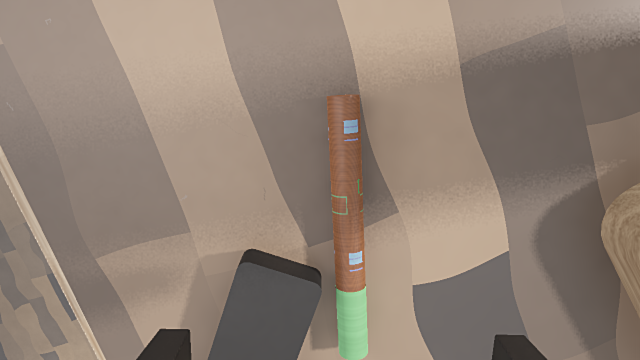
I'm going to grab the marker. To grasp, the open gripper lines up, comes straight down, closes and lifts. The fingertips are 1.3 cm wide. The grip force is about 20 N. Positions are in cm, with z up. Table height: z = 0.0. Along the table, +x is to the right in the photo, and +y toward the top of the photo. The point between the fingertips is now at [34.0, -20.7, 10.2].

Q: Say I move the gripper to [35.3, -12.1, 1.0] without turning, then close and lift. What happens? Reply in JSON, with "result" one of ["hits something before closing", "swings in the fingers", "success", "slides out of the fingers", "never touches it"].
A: {"result": "never touches it"}

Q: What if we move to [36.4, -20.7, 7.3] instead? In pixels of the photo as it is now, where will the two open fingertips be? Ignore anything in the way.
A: [279, 301] and [527, 305]
